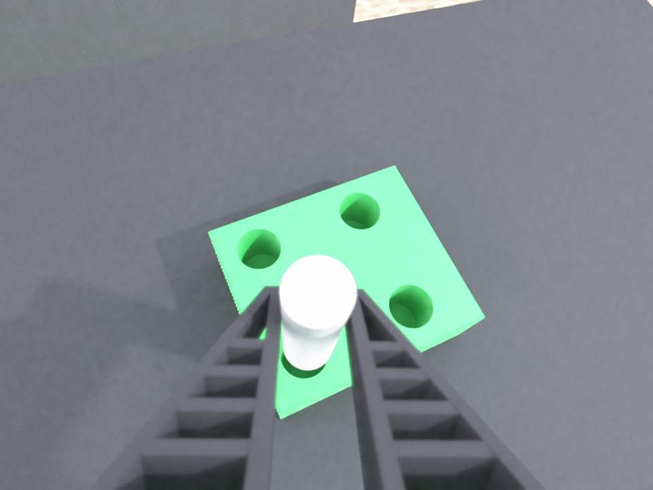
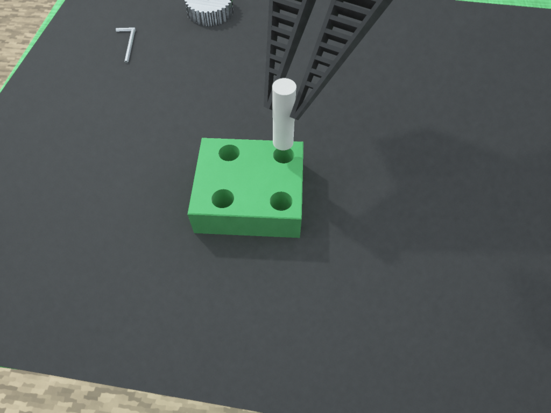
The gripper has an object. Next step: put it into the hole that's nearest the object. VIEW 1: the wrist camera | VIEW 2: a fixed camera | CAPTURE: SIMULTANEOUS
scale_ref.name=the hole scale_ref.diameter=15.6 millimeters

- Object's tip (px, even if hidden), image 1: (307, 345)
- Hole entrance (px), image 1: (304, 353)
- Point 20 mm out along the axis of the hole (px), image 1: (306, 340)
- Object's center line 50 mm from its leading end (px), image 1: (317, 294)
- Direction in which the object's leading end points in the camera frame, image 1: [-0.08, 0.41, 0.91]
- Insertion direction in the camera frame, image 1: [-0.08, 0.40, 0.91]
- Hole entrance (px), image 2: (283, 154)
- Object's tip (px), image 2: (283, 143)
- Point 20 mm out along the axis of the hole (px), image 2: (283, 136)
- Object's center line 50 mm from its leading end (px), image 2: (284, 89)
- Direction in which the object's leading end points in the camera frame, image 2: [0.00, 0.52, 0.85]
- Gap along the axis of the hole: 12.9 mm
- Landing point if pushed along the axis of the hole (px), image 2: (282, 154)
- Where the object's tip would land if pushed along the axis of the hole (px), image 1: (306, 353)
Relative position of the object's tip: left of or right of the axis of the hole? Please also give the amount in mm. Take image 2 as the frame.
Left, 0.5 mm
